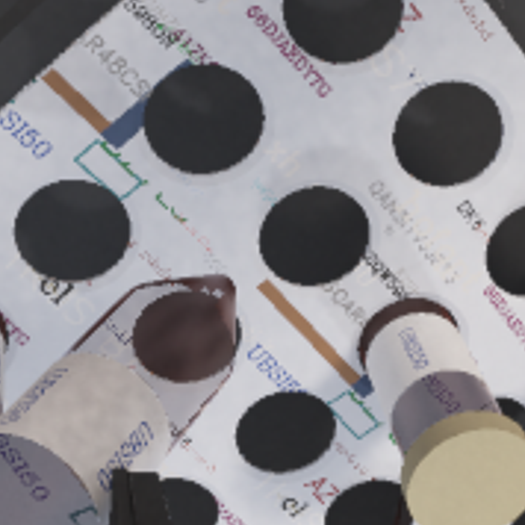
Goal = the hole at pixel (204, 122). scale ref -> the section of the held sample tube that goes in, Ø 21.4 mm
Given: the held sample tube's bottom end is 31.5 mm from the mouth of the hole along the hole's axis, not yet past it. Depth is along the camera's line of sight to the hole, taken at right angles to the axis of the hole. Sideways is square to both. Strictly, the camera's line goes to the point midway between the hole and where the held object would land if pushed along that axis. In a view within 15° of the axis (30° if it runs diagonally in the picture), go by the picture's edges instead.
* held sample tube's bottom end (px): (221, 287)
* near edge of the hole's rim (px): (187, 67)
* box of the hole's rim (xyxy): [143, 65, 265, 177]
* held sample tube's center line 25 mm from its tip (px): (157, 358)
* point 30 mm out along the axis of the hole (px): (228, 187)
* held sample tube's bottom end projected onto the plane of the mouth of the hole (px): (199, 209)
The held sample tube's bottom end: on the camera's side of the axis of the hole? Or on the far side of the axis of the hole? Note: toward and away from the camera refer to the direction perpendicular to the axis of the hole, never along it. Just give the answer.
far side
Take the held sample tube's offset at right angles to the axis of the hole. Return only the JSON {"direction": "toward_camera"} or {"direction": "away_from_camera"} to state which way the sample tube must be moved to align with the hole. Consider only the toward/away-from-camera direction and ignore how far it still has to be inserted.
{"direction": "toward_camera"}
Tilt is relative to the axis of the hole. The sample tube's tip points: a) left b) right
b
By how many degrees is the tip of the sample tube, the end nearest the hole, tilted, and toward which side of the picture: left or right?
30.1° to the right
